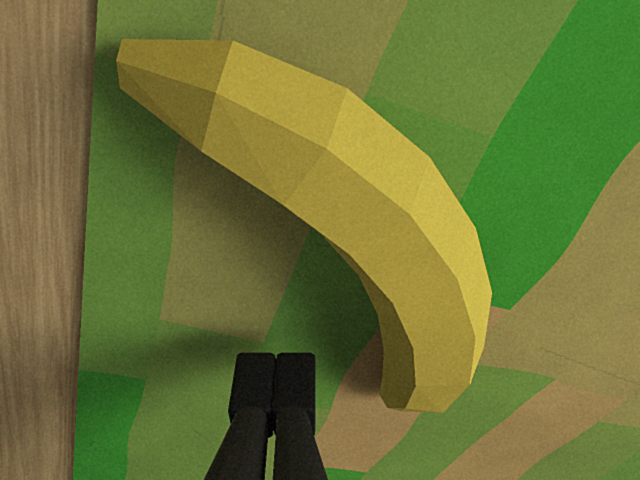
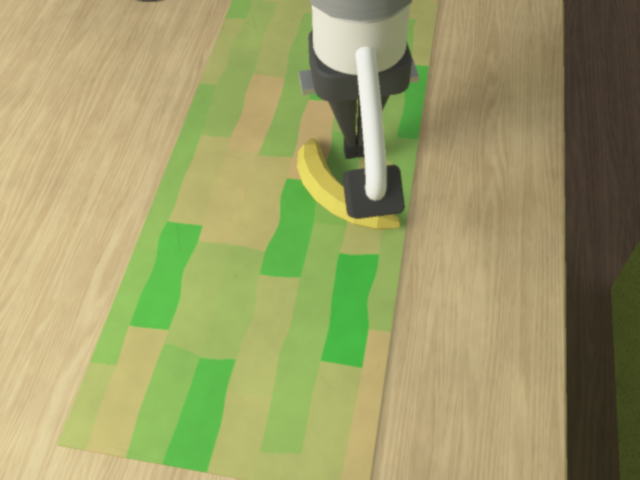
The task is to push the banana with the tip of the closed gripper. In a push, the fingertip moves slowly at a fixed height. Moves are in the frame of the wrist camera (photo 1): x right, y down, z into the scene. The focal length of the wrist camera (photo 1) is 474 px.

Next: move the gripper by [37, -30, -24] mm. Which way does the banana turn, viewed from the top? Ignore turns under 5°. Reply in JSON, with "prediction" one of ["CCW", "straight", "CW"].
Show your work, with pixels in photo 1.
The push goes from [277, 367] to [439, 256].
In photo 1, it goes mostly right.
The center of mass is at [384, 261]. Projected to the push's height, it's at [384, 266].
The push's line passes below the center of mass.
Pushing right, below the center of mass, turns it counterclockwise.
Answer: {"prediction": "CCW"}
